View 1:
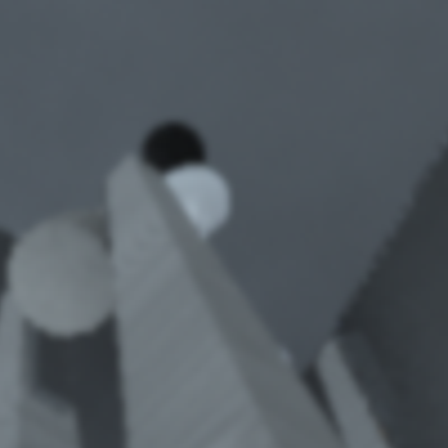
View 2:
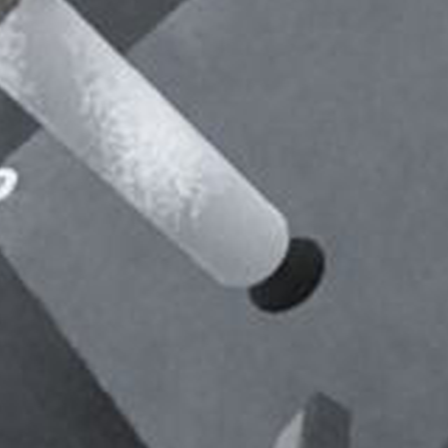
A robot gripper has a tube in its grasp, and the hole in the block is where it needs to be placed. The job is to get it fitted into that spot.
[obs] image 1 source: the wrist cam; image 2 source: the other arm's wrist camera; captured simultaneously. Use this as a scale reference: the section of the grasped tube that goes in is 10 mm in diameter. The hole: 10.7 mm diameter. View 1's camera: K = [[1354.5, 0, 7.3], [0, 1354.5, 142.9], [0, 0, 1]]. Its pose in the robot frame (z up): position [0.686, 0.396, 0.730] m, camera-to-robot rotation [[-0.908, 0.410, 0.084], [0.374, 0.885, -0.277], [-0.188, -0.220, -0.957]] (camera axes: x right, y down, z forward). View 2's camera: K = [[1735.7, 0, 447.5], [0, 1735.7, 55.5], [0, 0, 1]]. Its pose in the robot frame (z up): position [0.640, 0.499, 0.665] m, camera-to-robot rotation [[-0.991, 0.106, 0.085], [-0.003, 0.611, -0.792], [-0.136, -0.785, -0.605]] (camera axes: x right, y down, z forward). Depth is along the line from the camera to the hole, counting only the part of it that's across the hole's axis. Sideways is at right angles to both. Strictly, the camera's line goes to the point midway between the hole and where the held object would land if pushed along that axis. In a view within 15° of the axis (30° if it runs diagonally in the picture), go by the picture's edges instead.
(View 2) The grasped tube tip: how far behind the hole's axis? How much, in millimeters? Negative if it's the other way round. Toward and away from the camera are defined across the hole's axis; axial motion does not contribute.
-9.1

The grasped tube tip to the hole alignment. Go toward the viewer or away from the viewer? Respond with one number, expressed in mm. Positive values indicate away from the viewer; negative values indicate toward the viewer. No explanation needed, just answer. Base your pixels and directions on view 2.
9.1
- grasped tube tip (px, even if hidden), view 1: (197,200)
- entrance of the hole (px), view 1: (173,154)
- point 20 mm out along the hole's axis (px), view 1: (140,164)
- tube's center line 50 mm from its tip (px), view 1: (83,265)
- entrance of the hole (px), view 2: (286,274)
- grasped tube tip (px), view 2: (253,250)
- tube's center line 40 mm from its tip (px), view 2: (36,47)
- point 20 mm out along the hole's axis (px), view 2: (205,185)
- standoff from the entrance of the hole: 16.1 mm
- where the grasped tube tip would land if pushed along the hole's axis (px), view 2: (317,321)
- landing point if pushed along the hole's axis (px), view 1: (219,189)

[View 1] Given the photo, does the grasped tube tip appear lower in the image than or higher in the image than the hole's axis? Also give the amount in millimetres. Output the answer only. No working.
lower, 5.3 mm

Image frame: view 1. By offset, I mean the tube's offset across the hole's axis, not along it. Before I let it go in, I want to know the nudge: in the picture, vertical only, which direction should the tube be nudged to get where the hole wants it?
Up
